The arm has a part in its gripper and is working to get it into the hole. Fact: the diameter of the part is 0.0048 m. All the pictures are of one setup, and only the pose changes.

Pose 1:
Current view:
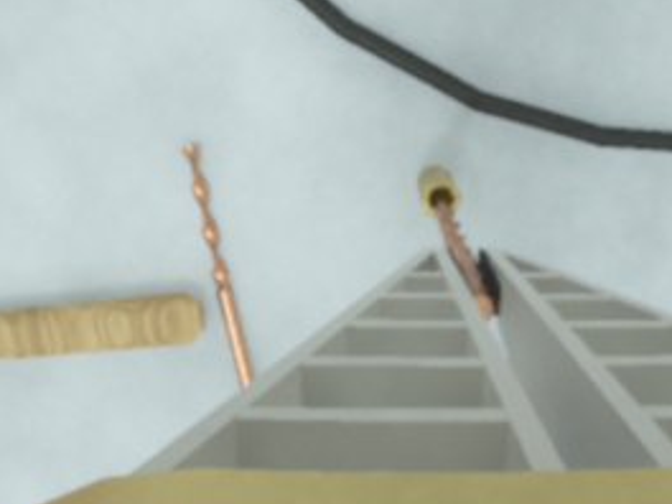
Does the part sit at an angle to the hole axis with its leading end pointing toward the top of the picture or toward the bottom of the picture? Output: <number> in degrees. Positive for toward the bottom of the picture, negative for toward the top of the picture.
0

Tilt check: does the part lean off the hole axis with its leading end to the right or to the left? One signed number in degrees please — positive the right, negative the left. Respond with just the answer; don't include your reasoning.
0
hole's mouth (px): (441, 199)

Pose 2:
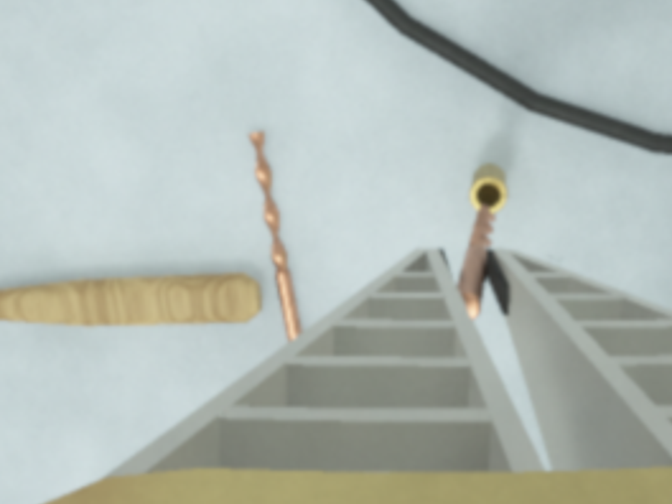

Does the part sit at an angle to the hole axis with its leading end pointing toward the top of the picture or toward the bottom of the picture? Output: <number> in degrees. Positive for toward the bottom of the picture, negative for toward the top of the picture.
0

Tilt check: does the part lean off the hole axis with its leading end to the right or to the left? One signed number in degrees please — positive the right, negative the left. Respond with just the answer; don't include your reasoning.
2
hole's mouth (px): (488, 195)

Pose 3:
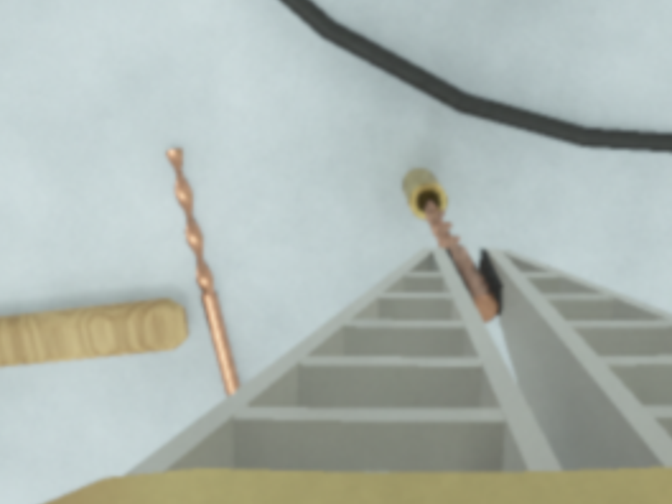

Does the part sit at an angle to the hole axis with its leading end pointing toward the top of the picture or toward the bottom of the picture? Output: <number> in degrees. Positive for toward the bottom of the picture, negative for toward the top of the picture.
0

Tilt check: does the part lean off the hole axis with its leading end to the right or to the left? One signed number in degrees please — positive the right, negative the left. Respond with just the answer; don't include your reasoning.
0
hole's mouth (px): (428, 202)

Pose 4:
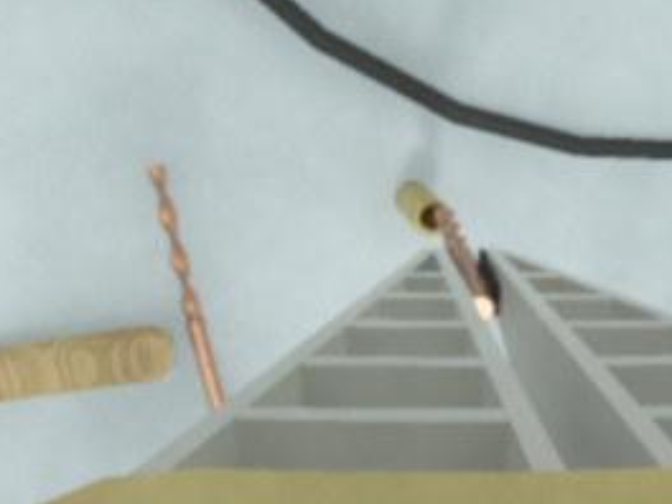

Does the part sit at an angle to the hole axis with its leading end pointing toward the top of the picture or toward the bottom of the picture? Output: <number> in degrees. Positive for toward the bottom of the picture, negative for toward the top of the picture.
0

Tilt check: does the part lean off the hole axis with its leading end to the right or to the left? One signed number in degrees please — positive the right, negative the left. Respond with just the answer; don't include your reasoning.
10
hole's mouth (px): (432, 217)

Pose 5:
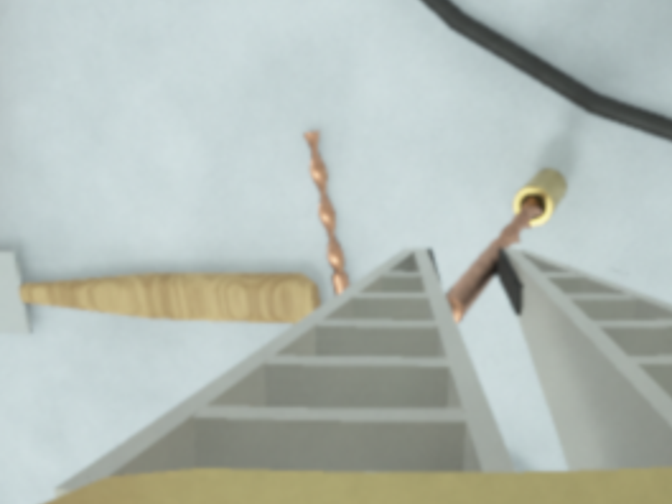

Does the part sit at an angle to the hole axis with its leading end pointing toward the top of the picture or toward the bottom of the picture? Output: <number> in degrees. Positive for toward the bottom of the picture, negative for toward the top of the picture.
0

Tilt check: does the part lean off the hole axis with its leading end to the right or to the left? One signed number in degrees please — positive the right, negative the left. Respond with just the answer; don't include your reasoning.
0
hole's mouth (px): (532, 206)

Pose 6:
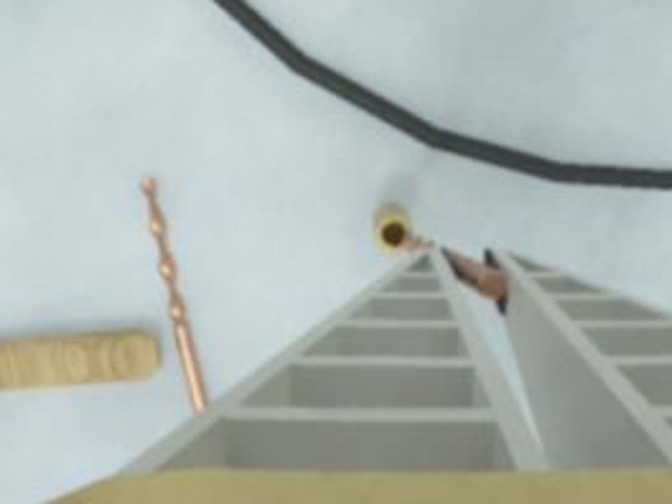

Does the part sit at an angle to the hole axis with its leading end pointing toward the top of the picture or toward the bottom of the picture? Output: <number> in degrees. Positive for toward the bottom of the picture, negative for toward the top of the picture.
5

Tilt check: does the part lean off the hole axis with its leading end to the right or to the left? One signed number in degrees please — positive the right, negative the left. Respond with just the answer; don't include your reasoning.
-7
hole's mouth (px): (393, 234)

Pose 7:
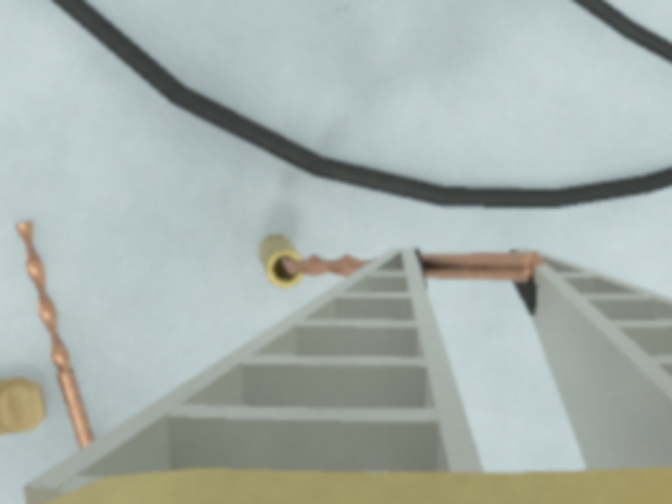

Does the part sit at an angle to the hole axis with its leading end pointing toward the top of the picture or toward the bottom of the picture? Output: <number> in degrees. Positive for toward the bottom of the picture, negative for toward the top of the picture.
9

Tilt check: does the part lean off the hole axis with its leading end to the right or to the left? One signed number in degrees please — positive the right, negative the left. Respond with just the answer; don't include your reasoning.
-27
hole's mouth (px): (285, 269)

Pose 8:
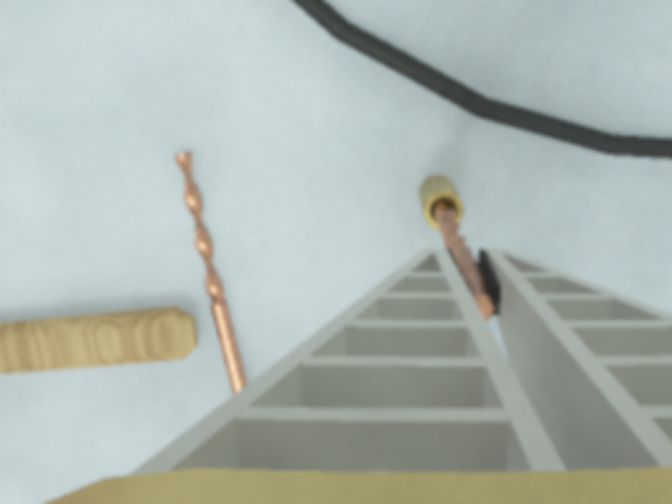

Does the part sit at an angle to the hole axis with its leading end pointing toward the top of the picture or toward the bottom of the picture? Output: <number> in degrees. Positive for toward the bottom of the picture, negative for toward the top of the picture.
0

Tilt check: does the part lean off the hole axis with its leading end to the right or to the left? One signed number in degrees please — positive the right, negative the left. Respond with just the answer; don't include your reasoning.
0
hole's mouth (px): (443, 211)
